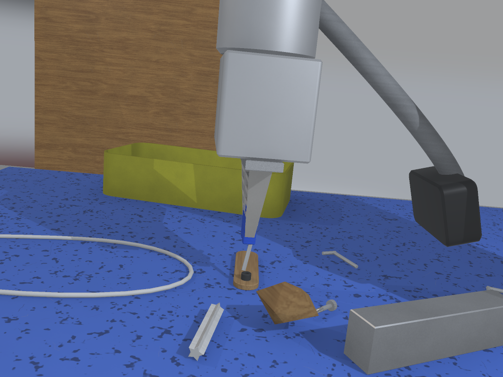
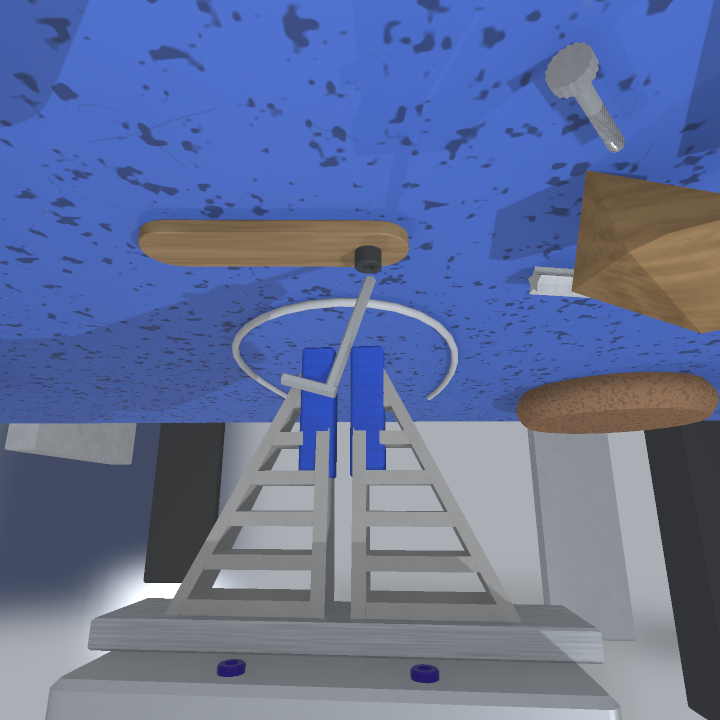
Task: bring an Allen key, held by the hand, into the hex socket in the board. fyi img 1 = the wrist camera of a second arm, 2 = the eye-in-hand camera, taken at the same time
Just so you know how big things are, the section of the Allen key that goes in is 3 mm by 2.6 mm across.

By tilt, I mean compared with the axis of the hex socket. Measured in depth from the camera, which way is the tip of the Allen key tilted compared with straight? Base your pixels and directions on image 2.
Away from the camera

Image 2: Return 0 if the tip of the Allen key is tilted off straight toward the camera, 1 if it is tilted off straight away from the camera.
1

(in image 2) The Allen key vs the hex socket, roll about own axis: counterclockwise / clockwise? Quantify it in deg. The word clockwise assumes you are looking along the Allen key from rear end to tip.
Can't tell exactly from this view: probably between 4° clockwise and 37° counterclockwise. I'd look again from closer, or from another side.

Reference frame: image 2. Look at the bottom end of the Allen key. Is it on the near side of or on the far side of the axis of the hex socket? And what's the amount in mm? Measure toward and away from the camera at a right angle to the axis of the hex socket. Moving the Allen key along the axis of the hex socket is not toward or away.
Far side, 2.4 mm

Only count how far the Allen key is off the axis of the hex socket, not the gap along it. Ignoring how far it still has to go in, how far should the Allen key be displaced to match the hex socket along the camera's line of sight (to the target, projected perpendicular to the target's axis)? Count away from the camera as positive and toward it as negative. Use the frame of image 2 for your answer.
-2.4 mm

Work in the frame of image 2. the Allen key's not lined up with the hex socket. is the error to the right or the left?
to the right

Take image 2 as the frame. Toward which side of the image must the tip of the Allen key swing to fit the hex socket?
Left

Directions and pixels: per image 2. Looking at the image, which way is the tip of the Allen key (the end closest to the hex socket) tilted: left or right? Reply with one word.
right
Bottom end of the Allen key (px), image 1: (243, 270)
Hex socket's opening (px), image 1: (246, 272)
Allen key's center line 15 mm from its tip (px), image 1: (248, 249)
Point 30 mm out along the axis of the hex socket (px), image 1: (250, 232)
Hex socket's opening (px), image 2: (368, 268)
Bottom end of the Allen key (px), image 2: (370, 278)
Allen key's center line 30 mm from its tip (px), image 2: (334, 376)
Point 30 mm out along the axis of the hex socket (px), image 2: (368, 379)
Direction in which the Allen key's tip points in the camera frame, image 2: [0.30, -0.85, 0.43]
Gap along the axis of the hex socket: 1.9 mm
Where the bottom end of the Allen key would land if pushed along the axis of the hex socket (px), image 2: (370, 272)
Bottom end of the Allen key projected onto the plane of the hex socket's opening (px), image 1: (243, 272)

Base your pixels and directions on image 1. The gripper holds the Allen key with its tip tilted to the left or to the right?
The tip is tilted to the left.
